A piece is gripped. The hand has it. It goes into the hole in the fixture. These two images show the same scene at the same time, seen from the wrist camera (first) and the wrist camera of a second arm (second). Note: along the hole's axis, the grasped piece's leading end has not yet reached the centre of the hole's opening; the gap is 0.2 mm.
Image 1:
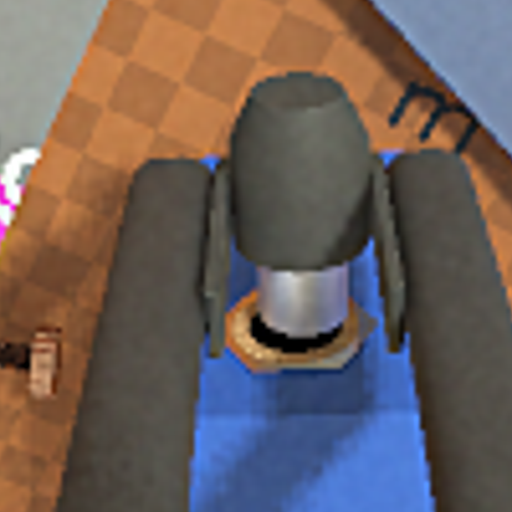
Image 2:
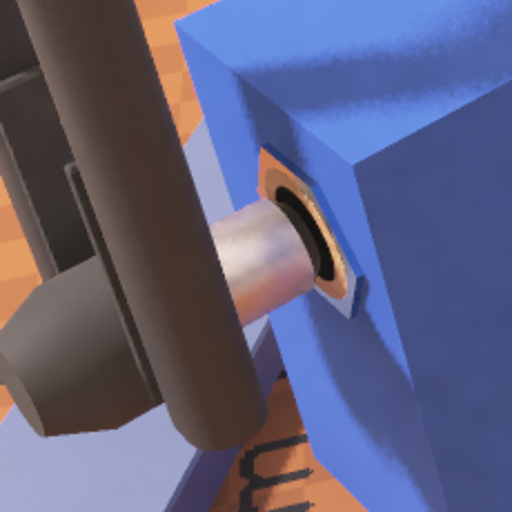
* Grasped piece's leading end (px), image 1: (304, 321)
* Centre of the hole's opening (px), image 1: (295, 326)
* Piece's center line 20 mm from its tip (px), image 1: (300, 197)
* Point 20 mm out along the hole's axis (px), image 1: (290, 202)
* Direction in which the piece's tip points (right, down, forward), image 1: [0.03, 0.90, 0.44]
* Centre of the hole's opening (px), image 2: (305, 233)
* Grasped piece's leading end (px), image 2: (300, 236)
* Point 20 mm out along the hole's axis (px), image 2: (152, 318)
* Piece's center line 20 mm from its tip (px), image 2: (147, 319)
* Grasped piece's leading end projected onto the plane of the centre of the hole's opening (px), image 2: (302, 235)
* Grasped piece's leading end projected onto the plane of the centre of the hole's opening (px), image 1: (304, 322)
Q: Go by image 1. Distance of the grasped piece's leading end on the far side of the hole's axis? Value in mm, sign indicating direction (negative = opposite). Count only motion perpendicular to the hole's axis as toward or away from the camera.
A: 1
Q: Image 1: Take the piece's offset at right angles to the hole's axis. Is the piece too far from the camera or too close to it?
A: Too far from the camera, by 1 mm.
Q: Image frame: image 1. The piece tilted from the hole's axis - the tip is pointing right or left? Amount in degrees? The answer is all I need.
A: 0°
